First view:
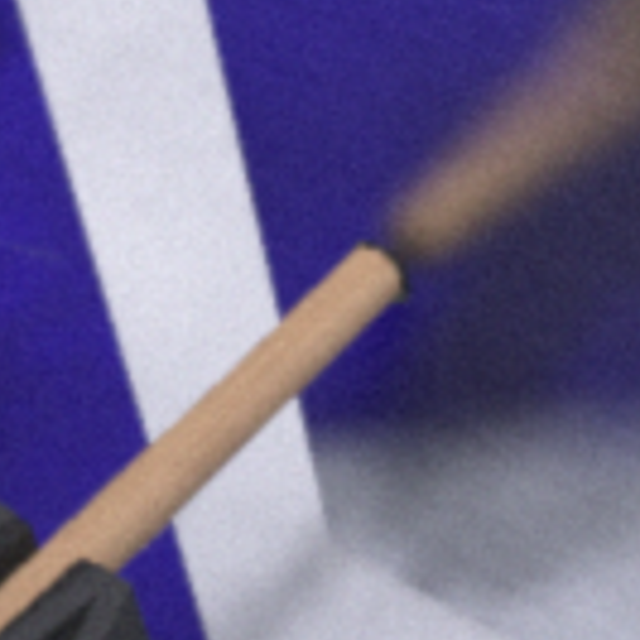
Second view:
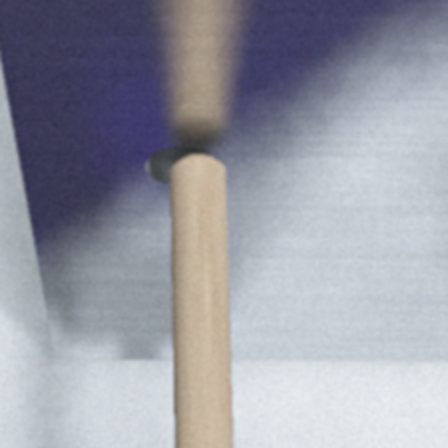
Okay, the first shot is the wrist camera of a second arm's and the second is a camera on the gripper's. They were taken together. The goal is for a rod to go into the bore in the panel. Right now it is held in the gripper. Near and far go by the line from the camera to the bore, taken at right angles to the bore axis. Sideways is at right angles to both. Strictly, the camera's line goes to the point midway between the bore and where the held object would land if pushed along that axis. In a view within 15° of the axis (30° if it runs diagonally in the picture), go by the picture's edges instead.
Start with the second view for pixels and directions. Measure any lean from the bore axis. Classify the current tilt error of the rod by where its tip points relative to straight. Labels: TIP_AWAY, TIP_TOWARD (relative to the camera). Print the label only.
TIP_TOWARD

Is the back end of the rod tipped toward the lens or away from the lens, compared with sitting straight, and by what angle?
Away from the lens, 2°

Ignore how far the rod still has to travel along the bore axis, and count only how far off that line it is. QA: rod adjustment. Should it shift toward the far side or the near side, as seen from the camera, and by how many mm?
Far side, 2.4 mm

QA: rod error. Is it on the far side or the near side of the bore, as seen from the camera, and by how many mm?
Near side, 2.4 mm

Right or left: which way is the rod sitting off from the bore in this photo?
right

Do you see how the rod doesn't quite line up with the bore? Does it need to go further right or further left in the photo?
It needs to go further left.
